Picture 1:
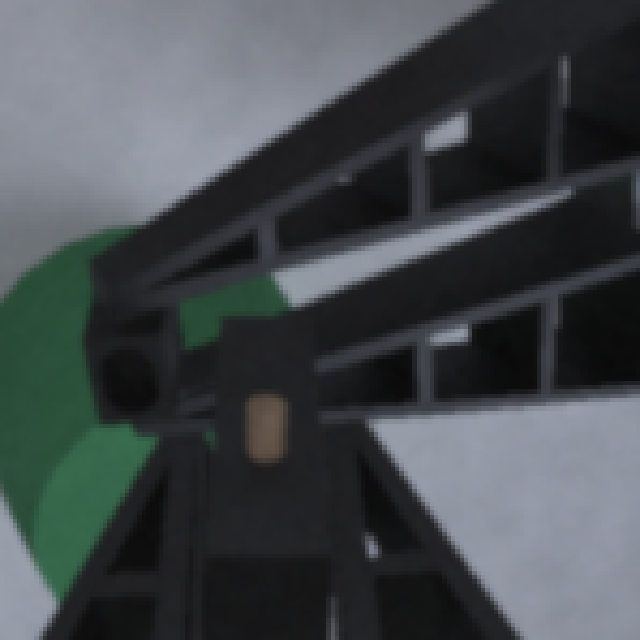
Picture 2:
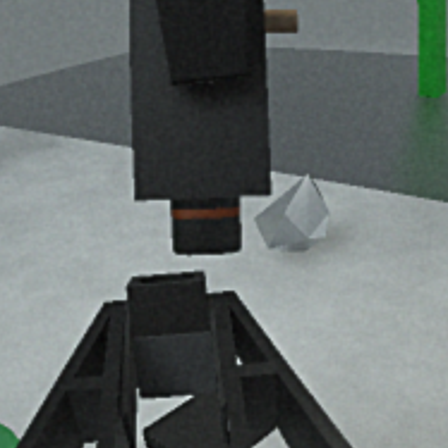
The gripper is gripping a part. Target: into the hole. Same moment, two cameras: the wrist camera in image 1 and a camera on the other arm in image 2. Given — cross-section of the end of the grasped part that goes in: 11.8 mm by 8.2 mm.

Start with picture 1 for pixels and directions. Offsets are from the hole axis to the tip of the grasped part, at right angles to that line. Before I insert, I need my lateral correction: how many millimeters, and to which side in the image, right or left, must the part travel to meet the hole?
19.9 mm, left
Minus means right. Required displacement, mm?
19.9 mm
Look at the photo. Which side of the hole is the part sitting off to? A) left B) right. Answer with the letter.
B
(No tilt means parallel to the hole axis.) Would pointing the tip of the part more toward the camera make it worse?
No
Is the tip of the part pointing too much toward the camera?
No
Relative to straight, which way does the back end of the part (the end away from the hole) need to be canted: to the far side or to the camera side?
Far side
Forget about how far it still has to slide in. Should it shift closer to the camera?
No
